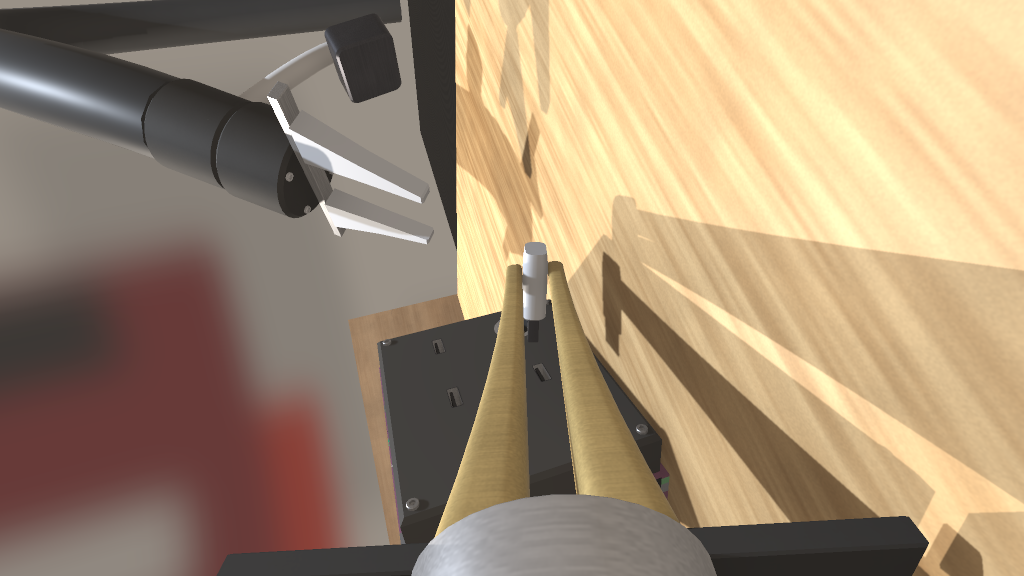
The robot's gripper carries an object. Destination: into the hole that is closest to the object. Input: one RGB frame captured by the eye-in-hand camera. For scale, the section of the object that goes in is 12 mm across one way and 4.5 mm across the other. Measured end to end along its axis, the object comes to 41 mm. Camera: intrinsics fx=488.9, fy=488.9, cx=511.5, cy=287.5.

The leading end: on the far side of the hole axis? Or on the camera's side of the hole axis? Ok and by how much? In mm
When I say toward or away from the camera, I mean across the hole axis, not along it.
1 mm to the far side
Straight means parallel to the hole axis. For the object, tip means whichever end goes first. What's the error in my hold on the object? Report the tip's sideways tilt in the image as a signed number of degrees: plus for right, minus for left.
-6°
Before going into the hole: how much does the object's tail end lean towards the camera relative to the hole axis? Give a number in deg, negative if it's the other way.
-2
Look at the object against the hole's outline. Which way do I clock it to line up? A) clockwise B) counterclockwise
B
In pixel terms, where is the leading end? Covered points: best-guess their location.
x=532, y=335
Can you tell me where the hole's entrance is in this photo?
x=541, y=372
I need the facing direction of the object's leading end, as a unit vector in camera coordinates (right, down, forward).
[-0.01, 0.89, 0.46]
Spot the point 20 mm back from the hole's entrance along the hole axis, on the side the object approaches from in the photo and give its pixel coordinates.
x=538, y=336
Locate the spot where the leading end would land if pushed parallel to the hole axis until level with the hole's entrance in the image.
x=536, y=371
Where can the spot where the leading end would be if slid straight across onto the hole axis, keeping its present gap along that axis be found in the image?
x=538, y=335
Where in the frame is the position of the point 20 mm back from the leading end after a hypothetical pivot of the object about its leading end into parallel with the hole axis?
x=529, y=296
